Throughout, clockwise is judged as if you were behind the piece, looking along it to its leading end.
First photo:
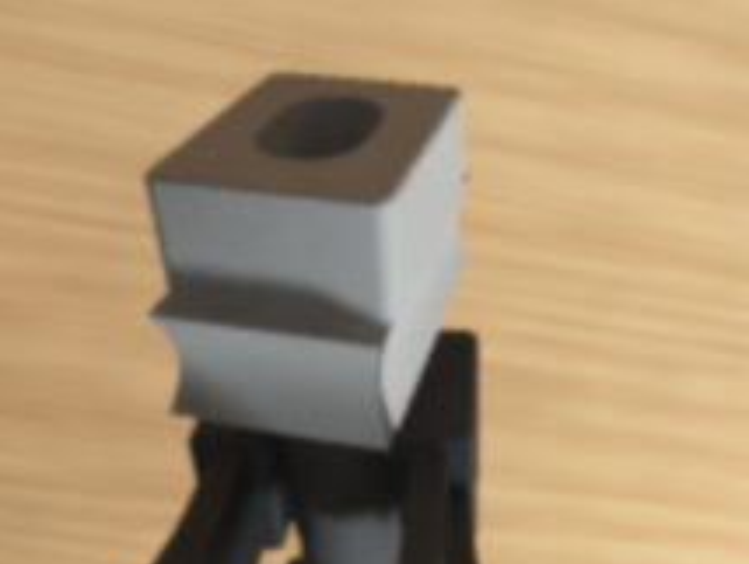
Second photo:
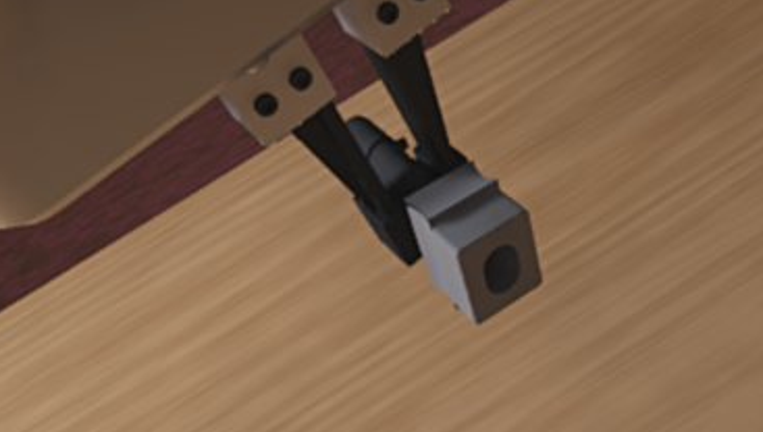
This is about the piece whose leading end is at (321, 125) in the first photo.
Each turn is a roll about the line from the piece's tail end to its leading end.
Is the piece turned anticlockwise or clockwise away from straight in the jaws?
anticlockwise

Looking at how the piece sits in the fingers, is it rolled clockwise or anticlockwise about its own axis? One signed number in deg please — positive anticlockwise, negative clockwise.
11
